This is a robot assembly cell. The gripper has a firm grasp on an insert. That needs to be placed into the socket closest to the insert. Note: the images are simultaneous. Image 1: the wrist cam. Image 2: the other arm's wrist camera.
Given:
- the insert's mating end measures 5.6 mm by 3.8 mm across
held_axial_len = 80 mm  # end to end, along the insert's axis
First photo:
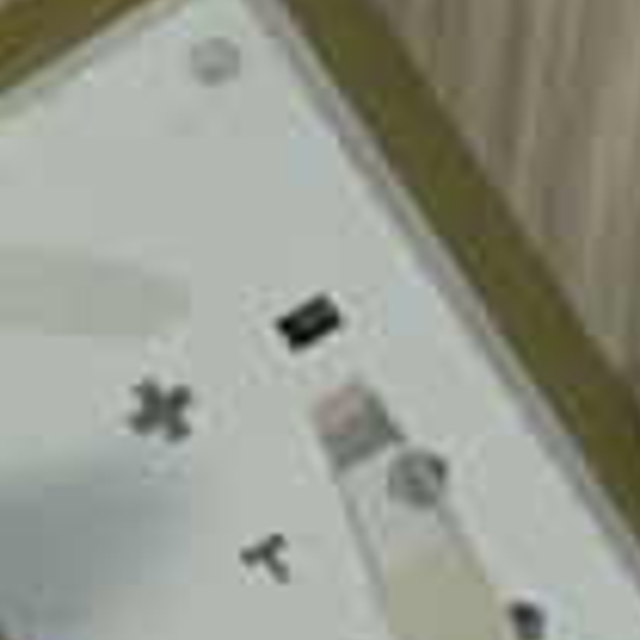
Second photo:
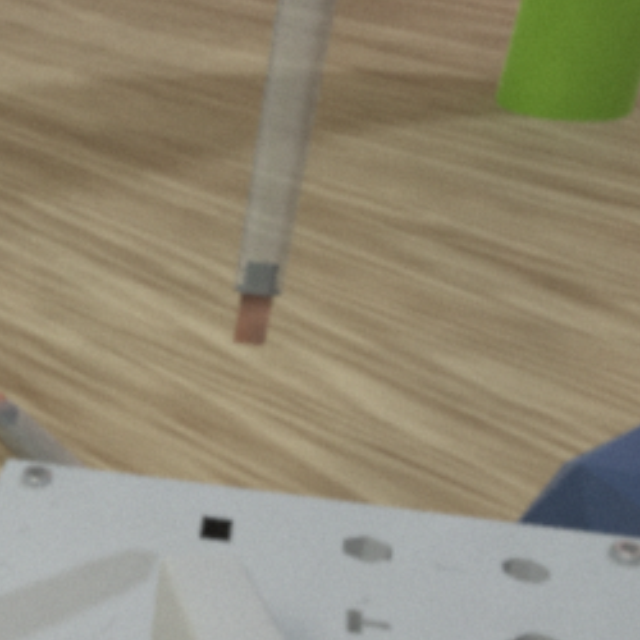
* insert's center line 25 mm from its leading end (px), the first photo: [389, 502]
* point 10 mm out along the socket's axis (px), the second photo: [227, 462]
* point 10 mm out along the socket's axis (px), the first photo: [303, 366]
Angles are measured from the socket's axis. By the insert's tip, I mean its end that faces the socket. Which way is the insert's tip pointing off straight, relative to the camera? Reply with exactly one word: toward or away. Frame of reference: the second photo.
toward
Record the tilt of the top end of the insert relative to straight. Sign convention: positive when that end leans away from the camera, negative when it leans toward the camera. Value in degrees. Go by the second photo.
13°
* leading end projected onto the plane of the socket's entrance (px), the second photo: [220, 510]
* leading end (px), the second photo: [249, 340]
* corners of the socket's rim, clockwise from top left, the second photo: [202, 515], [233, 519], [230, 542], [199, 538]
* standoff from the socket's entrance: 24 mm
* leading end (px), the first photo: [343, 406]
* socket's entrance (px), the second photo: [216, 528]
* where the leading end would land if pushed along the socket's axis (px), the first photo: [354, 298]
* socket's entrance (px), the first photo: [309, 323]
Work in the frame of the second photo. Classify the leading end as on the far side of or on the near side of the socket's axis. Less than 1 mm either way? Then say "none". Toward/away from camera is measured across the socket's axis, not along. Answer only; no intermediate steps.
far side
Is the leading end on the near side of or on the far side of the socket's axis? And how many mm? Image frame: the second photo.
5 mm to the far side
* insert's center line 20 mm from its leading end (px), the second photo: [278, 169]
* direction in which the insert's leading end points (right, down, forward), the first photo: [-0.19, -0.37, 0.91]
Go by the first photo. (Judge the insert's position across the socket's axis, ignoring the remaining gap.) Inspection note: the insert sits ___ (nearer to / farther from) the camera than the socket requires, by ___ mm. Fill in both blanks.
Nearer to, 3 mm
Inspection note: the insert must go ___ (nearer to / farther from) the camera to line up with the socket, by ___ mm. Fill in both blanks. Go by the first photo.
Farther from, 3 mm
